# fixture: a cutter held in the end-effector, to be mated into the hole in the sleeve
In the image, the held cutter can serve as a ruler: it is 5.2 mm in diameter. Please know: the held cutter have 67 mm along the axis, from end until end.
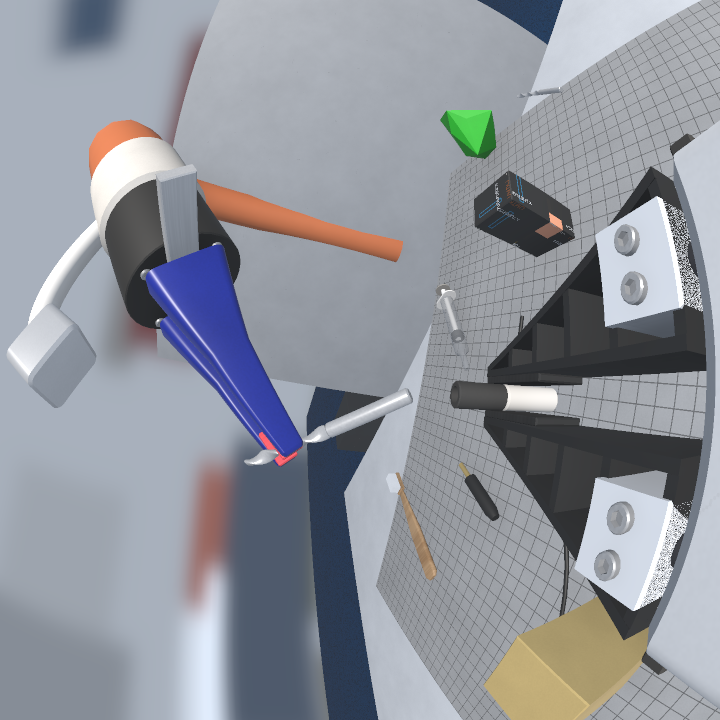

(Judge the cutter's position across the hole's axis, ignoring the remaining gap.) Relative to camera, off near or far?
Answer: Near
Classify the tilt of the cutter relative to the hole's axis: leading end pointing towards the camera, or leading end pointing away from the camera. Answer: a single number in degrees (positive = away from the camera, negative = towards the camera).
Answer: -24.2
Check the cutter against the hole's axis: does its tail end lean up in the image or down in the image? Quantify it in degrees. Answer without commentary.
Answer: 28.4 degrees down
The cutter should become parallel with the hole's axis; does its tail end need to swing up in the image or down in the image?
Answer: up
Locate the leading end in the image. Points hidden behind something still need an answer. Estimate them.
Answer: (410, 394)
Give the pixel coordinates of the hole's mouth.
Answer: (454, 394)
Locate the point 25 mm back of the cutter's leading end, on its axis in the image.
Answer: (341, 425)
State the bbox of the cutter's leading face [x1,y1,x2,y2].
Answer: [407, 388, 413, 400]
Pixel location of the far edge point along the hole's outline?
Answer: (451, 394)
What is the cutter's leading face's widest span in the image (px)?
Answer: 13
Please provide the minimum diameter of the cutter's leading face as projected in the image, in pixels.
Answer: 2
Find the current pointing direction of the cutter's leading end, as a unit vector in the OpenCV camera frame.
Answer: [0.87, -0.43, -0.24]
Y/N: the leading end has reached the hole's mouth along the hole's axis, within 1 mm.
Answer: no
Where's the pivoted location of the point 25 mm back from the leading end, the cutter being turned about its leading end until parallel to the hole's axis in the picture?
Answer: (329, 388)
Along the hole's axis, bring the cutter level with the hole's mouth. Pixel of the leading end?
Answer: (456, 397)
